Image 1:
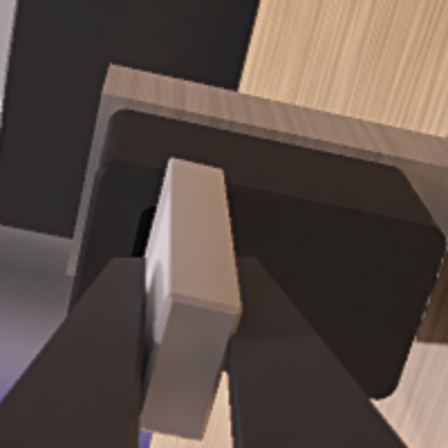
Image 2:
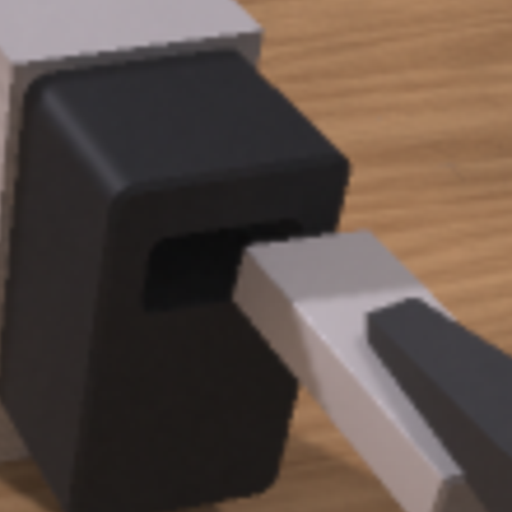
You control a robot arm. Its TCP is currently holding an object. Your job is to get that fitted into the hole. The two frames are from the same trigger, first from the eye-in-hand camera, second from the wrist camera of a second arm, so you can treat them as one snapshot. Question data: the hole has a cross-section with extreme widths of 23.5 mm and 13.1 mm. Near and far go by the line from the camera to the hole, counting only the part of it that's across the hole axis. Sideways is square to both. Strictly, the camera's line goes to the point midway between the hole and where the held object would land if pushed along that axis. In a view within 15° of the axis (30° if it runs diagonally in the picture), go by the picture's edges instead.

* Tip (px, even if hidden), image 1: x=183, y=215
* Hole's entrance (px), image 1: x=165, y=271
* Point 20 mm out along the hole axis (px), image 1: x=164, y=324
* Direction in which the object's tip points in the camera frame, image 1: [-0.02, -0.37, 0.93]
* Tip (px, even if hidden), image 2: x=299, y=262
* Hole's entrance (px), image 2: x=221, y=266
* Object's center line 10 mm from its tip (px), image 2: x=333, y=301
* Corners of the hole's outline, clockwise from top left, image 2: x=151, y=239, x=305, y=215, x=287, y=292, x=139, y=316
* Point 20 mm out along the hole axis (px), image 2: x=287, y=346
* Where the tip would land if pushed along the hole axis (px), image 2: x=295, y=258
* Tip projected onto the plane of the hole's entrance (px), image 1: x=182, y=212
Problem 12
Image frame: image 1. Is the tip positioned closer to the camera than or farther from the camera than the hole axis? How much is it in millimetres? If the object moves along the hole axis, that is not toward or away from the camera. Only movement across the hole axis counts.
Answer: 11.3 mm closer
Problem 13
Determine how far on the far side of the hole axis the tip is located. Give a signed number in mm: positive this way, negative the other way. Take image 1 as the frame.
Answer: -11.3
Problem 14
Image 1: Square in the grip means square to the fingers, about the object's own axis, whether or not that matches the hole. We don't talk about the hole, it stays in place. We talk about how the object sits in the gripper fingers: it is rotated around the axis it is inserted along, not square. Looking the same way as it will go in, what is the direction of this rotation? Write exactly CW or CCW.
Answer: CW
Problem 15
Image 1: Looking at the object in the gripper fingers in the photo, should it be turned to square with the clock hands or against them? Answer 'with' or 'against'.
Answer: against
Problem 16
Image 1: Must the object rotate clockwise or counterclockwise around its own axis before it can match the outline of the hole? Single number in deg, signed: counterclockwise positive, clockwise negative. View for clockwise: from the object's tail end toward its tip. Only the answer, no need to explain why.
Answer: 1
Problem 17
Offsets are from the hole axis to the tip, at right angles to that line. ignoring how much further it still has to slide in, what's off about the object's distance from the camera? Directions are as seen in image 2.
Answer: it's too far
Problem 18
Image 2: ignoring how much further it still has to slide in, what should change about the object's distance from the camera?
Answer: make it closer
